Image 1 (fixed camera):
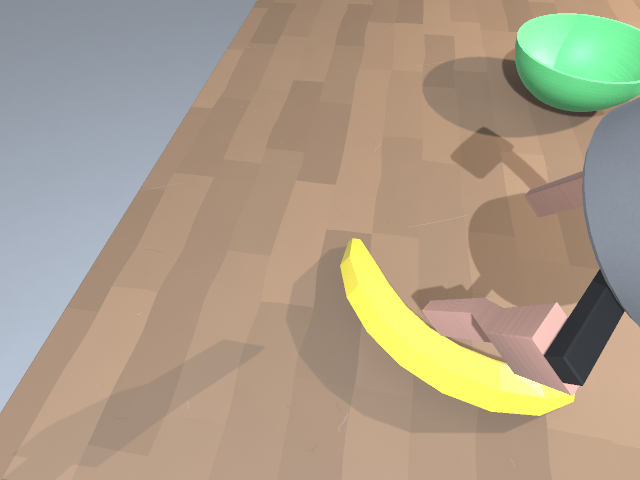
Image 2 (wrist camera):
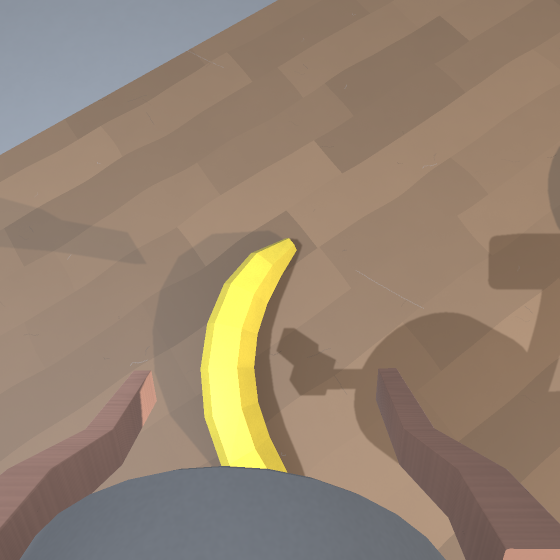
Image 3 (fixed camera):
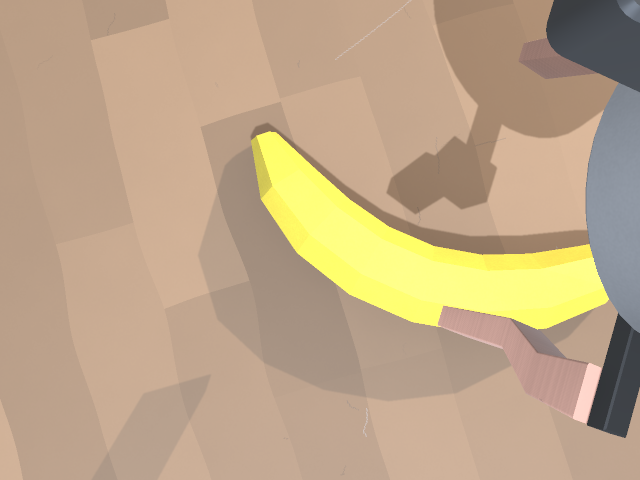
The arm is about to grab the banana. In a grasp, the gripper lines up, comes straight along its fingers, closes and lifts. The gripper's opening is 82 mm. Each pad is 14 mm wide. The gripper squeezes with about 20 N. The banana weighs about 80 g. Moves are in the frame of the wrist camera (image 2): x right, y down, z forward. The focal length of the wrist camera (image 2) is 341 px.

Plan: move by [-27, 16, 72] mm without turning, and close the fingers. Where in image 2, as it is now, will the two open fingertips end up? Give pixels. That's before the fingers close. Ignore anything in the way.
[152, 375] and [293, 374]

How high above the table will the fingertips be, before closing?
14 mm

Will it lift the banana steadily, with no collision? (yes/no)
yes
